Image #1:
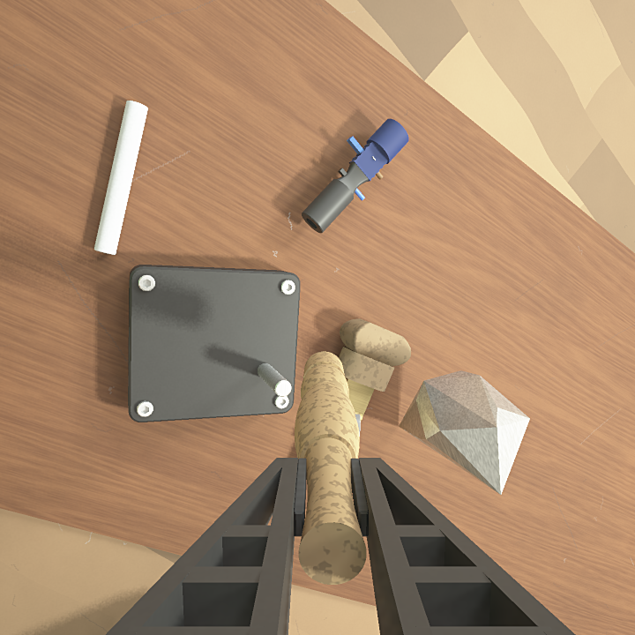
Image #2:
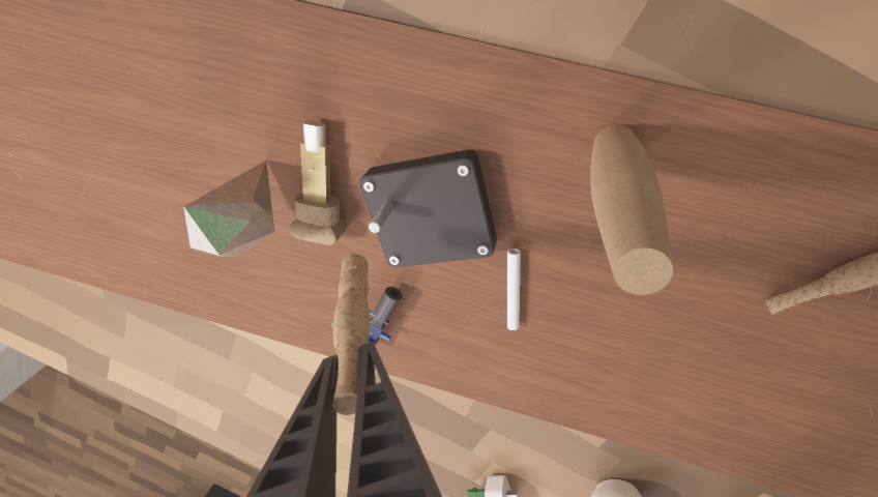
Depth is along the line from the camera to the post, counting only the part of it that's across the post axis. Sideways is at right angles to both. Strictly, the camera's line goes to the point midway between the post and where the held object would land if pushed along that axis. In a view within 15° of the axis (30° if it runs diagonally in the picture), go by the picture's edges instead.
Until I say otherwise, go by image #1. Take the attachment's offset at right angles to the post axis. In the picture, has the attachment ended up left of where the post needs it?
No
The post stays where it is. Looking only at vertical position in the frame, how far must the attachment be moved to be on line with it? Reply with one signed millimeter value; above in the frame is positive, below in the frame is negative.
-9.7 mm
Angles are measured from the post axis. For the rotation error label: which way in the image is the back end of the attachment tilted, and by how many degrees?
Left, 21°
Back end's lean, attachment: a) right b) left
b
